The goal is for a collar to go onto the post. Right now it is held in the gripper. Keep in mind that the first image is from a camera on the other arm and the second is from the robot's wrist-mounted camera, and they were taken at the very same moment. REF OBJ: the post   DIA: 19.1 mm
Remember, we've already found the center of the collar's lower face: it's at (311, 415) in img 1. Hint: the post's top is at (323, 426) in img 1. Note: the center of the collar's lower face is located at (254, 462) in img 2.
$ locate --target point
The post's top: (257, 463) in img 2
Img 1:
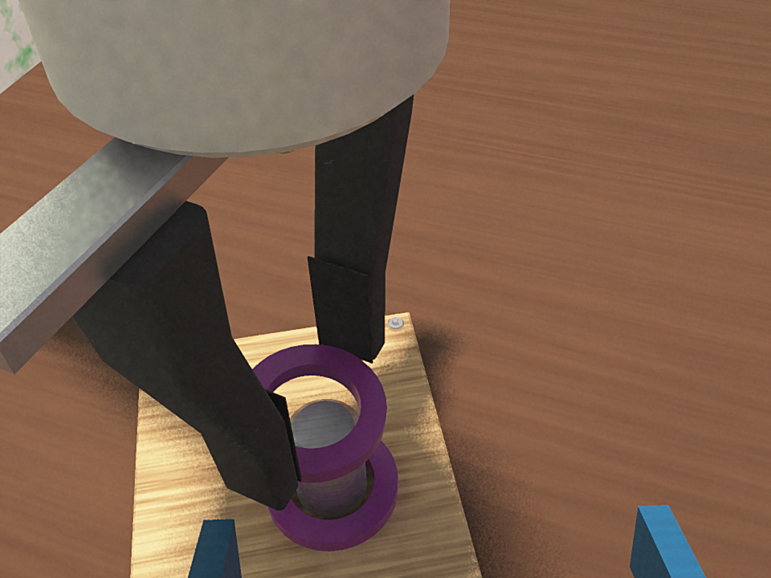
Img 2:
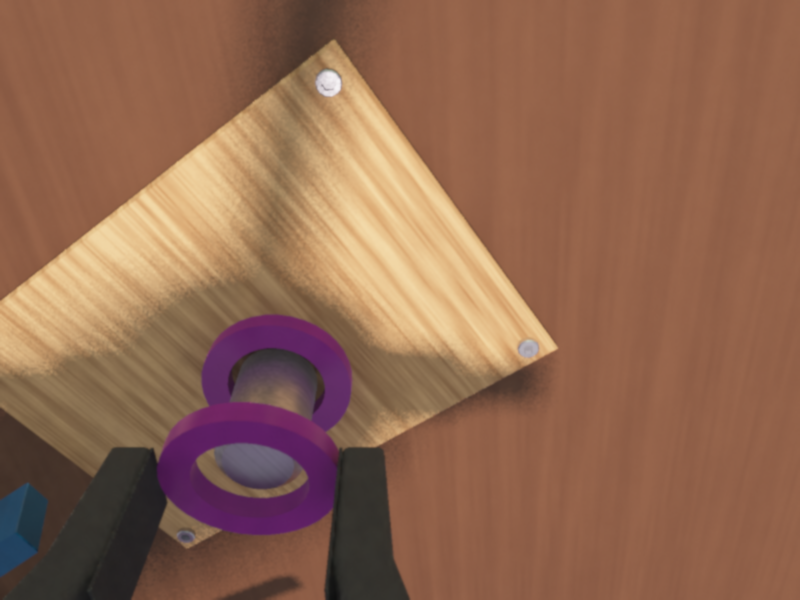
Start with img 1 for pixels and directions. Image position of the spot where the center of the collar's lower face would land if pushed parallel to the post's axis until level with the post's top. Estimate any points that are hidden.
(312, 421)
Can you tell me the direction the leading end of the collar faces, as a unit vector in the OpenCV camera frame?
[-0.08, 0.66, 0.75]
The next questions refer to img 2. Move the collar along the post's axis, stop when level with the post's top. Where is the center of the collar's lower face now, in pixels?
(256, 453)
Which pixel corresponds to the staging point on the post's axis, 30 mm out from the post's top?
(226, 590)
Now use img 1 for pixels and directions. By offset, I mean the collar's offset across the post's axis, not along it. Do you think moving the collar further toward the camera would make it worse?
No
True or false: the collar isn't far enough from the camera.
False
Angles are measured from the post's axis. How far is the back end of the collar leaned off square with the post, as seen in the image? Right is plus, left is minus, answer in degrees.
5°
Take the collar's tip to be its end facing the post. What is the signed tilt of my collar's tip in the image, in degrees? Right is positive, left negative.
-5°
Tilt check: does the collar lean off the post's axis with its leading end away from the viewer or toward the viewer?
away
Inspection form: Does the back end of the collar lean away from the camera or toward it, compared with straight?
The back end leans 4° toward the camera.
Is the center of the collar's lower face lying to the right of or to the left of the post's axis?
left
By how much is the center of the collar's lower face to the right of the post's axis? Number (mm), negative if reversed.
-2.4
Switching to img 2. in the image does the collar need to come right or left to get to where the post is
right
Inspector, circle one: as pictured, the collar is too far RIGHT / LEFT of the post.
Left
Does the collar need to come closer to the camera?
No.
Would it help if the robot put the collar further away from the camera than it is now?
Yes
